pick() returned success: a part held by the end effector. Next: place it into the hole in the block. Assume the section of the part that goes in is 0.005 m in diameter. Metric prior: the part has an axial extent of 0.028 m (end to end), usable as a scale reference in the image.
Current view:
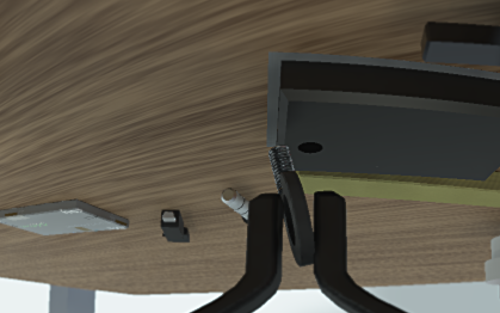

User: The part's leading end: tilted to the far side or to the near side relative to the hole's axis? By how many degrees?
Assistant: Far side, 1.7°
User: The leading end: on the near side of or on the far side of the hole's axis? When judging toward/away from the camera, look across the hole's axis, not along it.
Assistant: Near side
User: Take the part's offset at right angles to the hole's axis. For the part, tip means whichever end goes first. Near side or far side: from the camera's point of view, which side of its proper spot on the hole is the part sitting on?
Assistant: Near side
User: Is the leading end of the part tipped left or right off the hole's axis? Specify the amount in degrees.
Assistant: Left, 13.9°
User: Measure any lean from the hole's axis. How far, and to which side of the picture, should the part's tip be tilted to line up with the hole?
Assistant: 13.9° to the right
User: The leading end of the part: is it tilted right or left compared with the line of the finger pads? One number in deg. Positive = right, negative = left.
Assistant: -14.0
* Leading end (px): [278, 150]
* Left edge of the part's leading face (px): [268, 152]
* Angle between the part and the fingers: 14.5°
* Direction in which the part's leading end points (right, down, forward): [-0.24, -0.94, 0.25]
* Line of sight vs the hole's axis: 63.4°
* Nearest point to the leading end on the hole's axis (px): [310, 161]
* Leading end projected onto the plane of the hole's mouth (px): [278, 135]
